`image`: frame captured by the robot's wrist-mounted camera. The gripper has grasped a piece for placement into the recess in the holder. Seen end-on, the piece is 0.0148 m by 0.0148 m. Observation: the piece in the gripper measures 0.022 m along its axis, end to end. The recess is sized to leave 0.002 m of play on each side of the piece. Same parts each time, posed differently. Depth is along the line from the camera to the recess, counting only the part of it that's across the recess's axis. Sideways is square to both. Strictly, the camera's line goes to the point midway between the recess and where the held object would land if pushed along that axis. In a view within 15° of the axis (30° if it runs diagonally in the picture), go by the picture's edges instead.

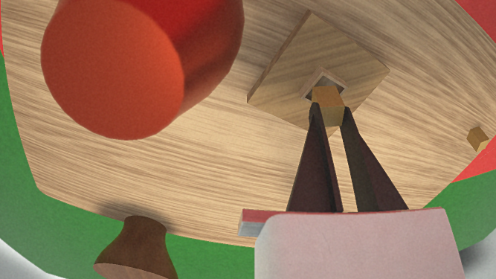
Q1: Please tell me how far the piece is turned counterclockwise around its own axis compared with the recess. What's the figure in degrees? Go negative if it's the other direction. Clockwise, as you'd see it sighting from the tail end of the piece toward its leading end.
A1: 35
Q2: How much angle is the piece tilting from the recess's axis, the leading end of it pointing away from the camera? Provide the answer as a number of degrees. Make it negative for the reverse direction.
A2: 2
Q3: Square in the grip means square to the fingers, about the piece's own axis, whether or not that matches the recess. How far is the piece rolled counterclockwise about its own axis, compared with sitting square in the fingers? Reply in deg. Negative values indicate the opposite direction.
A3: 13
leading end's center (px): [323, 96]
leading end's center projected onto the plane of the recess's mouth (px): [322, 95]
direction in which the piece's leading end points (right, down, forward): [-0.02, -0.58, 0.82]

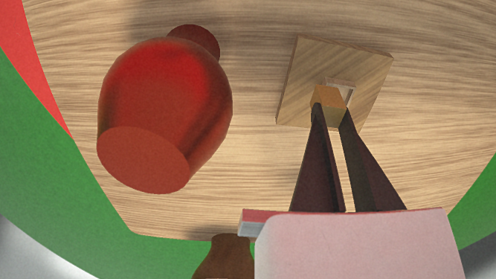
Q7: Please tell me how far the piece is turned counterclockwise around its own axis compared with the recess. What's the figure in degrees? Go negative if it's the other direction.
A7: 0
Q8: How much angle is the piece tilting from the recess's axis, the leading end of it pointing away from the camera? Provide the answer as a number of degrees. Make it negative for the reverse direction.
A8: -1
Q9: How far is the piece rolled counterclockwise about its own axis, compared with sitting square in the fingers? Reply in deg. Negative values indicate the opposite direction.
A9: 0
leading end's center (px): [323, 95]
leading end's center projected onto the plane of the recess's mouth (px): [320, 86]
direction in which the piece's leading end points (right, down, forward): [0.00, -0.60, 0.80]

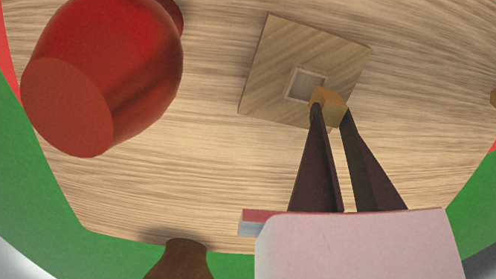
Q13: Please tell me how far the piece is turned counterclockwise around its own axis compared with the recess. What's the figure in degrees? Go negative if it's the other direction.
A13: -1
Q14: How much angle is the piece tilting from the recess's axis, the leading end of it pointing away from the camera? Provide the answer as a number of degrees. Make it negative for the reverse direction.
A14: 3
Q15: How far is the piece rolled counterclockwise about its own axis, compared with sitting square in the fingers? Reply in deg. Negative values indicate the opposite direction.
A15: -8
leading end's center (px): [322, 98]
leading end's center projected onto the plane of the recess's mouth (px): [320, 95]
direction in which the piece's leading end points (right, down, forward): [-0.06, -0.47, 0.88]
